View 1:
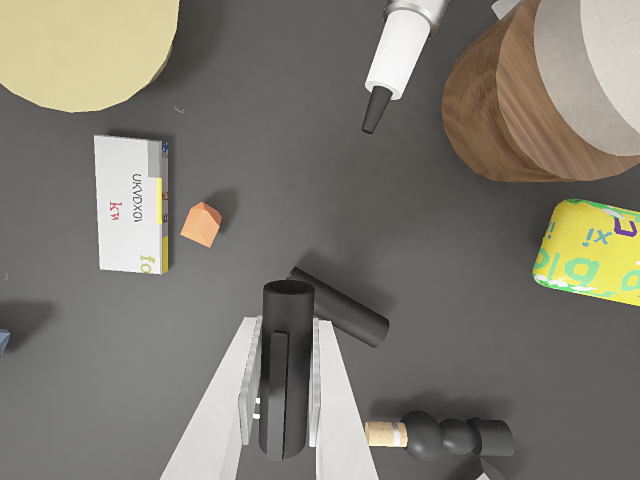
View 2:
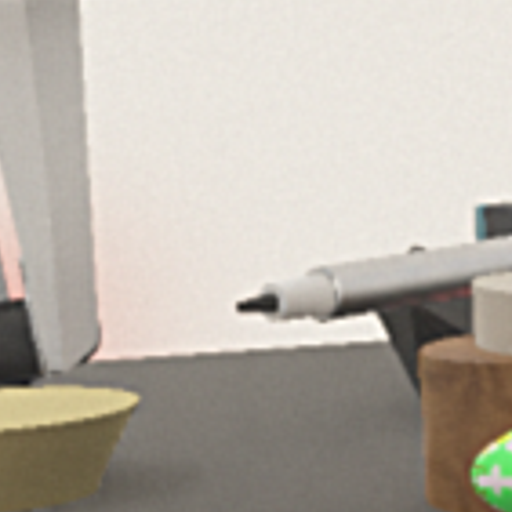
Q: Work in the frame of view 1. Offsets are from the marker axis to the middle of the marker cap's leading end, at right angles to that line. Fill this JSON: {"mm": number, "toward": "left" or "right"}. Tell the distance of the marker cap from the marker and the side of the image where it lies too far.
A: {"mm": 4.4, "toward": "left"}
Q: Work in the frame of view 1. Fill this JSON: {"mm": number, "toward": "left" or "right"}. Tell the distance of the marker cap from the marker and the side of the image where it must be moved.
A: {"mm": 4.4, "toward": "right"}
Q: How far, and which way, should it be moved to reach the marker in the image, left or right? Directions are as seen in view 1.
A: 4.4 mm right
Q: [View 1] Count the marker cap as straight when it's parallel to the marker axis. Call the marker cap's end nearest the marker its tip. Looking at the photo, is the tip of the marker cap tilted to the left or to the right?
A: To the left.
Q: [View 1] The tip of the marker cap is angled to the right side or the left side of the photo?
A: It is angled to the left side.
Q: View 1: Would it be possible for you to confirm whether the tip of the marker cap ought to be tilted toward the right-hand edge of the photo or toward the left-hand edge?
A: It ought to be tilted toward the right-hand edge.
